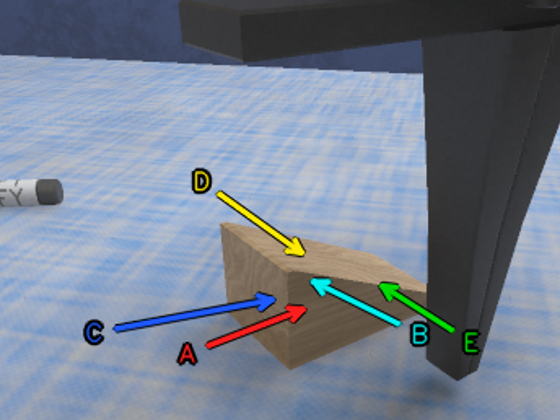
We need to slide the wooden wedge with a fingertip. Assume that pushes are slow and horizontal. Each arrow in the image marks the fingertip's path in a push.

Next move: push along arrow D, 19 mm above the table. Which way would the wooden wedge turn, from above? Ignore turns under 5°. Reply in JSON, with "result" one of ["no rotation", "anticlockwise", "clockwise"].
{"result": "no rotation"}
